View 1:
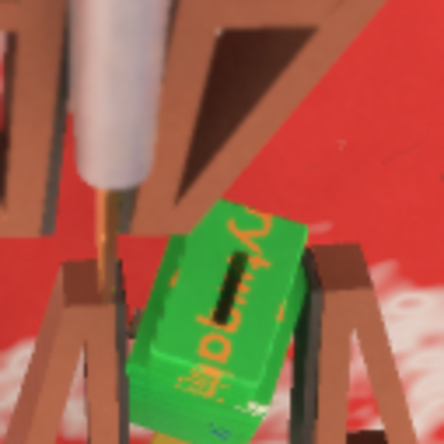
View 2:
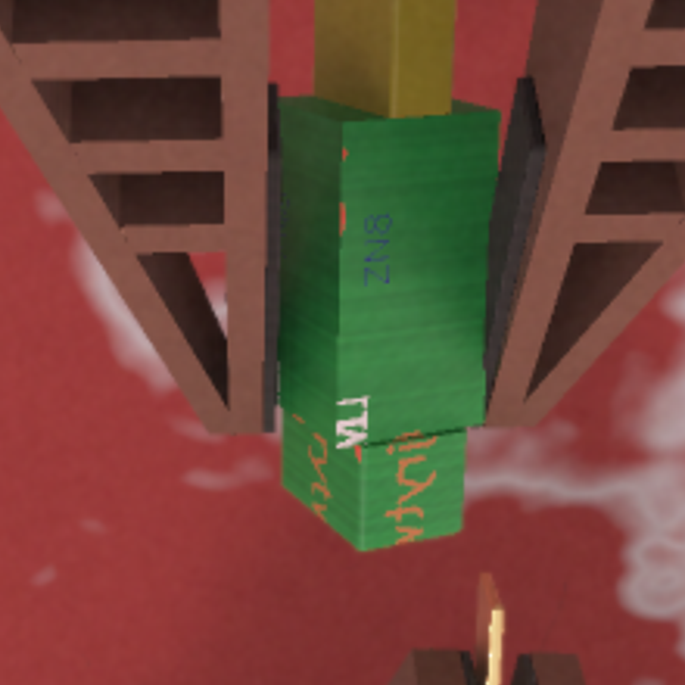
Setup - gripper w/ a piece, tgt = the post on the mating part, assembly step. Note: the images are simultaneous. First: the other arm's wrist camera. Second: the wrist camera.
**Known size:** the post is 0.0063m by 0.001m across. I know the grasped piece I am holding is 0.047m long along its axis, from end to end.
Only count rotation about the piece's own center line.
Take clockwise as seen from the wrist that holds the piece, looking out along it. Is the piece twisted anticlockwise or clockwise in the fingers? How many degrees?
Anticlockwise, 22 degrees
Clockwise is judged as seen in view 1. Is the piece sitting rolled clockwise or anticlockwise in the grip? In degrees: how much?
Clockwise, 22 degrees
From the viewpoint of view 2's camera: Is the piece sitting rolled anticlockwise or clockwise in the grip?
Anticlockwise
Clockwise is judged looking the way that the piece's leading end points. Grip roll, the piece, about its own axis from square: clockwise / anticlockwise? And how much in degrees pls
Anticlockwise, 22 degrees
